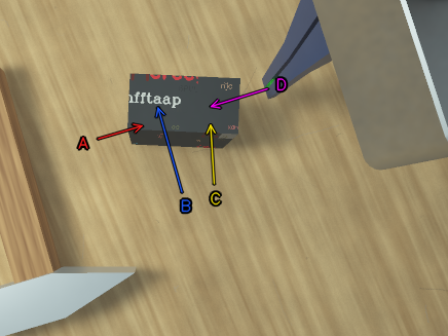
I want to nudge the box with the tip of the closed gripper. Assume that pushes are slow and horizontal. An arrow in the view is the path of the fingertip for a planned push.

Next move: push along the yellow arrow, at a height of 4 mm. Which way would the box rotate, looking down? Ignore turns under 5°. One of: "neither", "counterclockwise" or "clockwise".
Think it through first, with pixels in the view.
The push goes from [214, 184] to [210, 125].
In the view, it goes mostly up.
The center of mass is at [180, 114]. Projected to the push's height, it's at [178, 122].
The push's line passes right of the center of mass.
Pushing up, right of the center of mass, turns it counterclockwise.
Answer: counterclockwise
